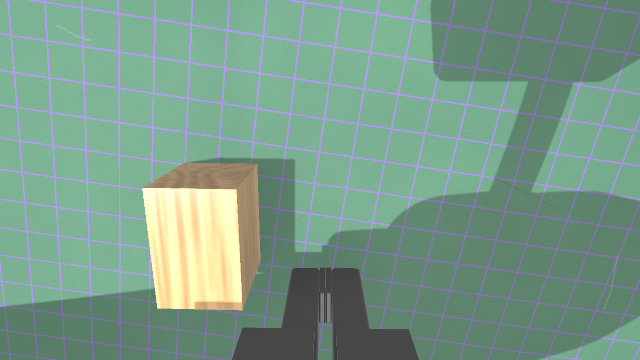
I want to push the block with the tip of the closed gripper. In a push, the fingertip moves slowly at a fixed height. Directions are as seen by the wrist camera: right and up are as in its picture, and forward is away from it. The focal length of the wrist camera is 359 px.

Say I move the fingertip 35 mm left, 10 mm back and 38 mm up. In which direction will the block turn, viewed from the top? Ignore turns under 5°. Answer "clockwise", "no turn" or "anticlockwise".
anticlockwise

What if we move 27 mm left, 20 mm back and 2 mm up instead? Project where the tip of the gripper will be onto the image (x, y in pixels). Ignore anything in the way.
(251, 291)

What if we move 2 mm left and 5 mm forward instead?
(320, 277)
